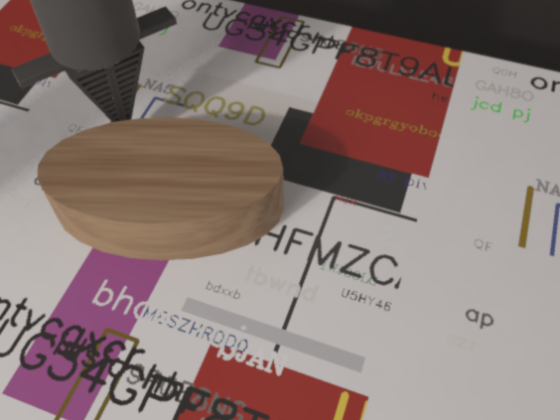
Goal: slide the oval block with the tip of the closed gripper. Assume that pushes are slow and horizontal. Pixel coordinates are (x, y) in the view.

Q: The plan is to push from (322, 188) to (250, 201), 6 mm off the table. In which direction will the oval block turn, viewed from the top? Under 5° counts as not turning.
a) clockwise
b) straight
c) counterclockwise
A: b
